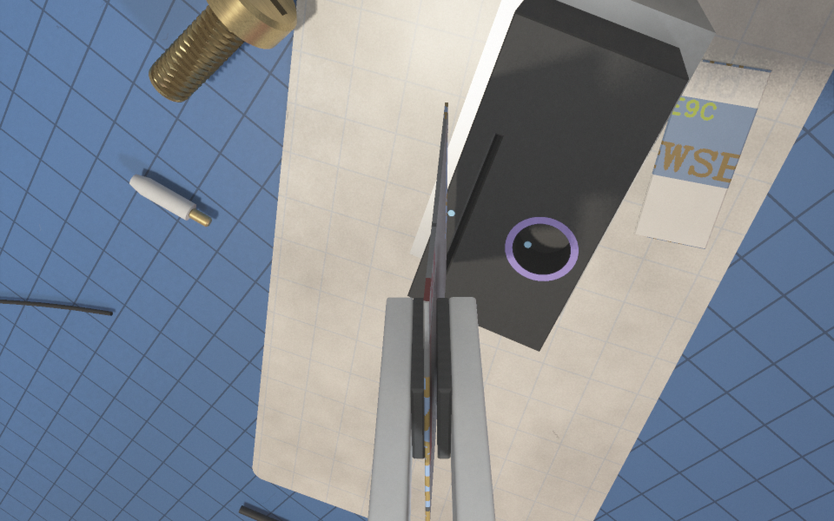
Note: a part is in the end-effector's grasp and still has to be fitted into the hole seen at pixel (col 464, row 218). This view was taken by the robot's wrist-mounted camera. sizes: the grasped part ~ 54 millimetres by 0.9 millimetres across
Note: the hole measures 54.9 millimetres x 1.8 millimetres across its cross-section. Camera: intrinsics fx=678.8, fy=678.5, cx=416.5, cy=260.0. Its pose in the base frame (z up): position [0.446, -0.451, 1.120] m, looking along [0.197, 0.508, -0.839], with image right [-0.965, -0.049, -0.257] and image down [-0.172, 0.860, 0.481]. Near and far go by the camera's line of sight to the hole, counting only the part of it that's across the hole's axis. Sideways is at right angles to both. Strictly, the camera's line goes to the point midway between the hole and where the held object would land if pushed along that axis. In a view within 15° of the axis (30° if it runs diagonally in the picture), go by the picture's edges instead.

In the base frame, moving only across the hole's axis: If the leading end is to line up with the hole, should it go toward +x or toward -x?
-x
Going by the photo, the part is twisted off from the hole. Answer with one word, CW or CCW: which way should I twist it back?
CW
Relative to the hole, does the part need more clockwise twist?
Yes.
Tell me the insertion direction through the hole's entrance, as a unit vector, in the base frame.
[0.00, 0.00, -1.00]
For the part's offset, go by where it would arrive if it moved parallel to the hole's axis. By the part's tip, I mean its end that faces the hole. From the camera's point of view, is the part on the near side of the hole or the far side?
The near side.
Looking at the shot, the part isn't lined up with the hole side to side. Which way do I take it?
Right
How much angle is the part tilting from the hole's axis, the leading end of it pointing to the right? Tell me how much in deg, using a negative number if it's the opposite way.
-11
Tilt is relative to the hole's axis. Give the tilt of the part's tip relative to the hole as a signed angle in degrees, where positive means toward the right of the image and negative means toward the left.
-11°
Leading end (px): (445, 195)
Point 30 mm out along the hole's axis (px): (441, 268)
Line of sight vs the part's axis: 28 degrees
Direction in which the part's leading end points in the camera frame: [0.07, -0.55, 0.83]
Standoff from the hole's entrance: 8 mm
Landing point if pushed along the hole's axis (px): (451, 184)
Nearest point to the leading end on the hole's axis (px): (459, 230)
